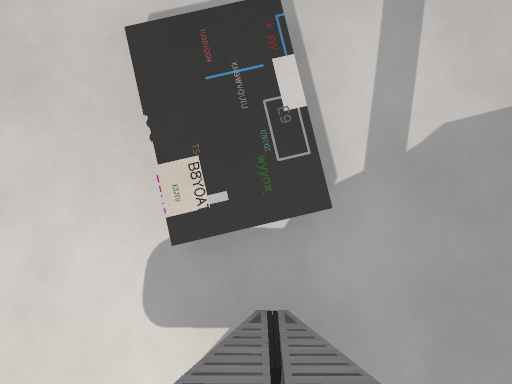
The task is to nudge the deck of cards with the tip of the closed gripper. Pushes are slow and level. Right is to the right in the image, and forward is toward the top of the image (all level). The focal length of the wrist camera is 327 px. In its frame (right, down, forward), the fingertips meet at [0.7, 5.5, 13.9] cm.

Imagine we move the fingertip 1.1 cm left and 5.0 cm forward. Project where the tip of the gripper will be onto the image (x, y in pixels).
[246, 204]

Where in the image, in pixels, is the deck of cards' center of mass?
[228, 122]

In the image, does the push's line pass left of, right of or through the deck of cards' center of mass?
Through it

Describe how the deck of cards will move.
It slides along with almost no turn.

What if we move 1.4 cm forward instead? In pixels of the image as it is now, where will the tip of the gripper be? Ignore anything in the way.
[271, 288]
